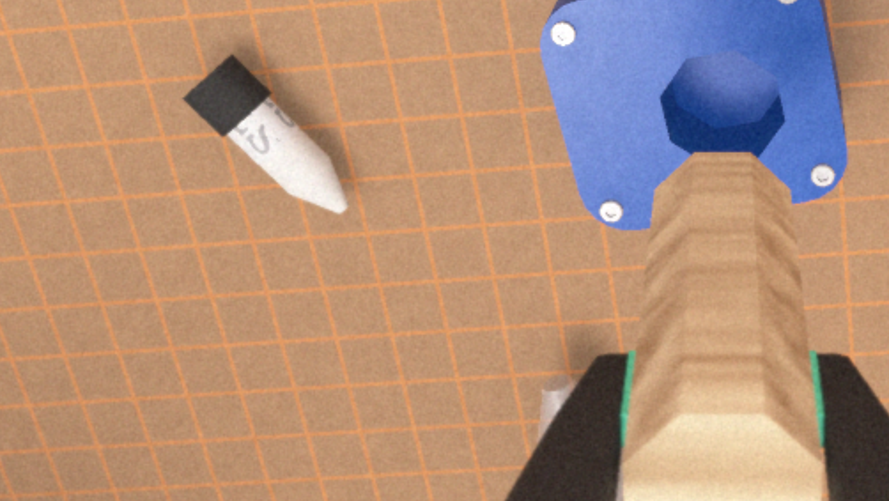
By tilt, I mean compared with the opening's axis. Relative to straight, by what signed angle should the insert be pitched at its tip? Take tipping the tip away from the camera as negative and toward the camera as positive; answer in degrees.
+2°

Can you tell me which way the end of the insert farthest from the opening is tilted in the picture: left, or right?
Right

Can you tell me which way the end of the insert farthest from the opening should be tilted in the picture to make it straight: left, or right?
Left

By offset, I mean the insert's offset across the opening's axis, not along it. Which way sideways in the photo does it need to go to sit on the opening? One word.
left

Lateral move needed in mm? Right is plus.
-1.8 mm
